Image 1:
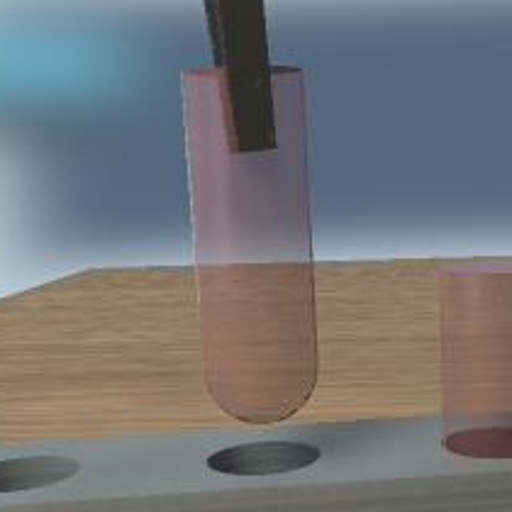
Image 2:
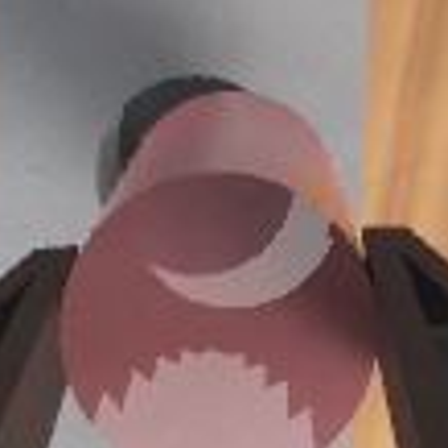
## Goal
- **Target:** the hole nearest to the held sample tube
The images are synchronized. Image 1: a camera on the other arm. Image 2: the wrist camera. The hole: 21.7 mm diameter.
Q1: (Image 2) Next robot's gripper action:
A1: Shift the held sample tube 4.3 mm to the left and 0.5 mm toward the bottom of the picture. Then push it straight in.

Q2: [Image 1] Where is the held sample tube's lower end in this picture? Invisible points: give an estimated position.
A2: (264, 421)

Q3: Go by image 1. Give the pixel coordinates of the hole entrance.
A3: (264, 457)

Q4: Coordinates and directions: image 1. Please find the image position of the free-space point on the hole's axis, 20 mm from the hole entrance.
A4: (257, 354)

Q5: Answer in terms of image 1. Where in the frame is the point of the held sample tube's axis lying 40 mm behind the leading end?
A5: (250, 202)

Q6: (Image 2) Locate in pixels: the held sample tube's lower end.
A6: (234, 183)

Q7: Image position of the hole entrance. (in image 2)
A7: (195, 176)

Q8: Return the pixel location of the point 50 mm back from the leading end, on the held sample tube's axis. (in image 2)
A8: (222, 289)

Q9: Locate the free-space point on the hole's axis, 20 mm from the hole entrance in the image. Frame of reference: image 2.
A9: (187, 207)

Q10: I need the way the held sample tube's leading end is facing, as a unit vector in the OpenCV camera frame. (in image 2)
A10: [0.03, -0.04, 1.00]

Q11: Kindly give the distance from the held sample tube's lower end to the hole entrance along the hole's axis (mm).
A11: 8.2 mm

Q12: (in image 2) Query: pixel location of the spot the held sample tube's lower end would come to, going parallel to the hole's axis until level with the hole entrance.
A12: (235, 171)

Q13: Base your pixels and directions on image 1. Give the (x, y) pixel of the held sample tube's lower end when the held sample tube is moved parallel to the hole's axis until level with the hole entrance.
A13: (267, 464)
